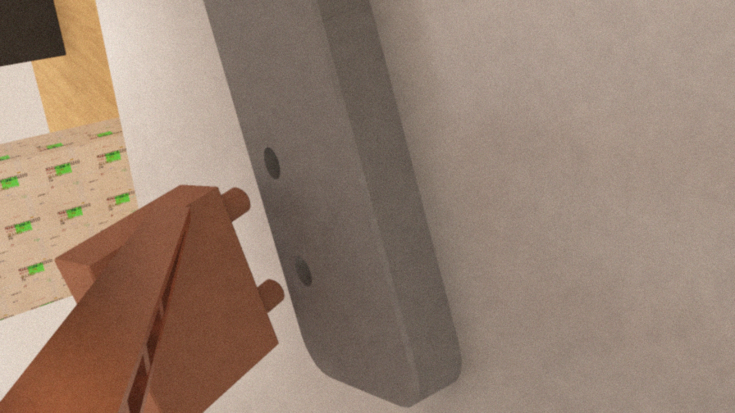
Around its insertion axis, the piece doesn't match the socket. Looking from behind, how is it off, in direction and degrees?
Clockwise by 11.5°

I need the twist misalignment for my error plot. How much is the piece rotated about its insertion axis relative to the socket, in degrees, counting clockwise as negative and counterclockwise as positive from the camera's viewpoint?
-11.5°

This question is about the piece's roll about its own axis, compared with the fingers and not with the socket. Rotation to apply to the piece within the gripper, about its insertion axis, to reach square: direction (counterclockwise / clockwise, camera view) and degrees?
clockwise, 21.4°

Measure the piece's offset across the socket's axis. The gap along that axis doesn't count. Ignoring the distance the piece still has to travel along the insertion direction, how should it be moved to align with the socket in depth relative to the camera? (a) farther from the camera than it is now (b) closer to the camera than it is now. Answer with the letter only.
b

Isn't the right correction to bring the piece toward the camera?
Yes

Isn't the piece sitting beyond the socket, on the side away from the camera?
Yes

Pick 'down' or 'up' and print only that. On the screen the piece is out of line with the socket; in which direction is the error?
down

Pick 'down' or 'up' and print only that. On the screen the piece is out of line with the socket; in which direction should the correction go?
up

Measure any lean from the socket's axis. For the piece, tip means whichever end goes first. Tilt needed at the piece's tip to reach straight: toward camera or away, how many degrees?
Toward, 13.4°

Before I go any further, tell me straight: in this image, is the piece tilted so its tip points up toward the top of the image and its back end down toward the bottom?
Yes

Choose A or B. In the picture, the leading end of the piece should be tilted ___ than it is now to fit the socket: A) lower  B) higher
A
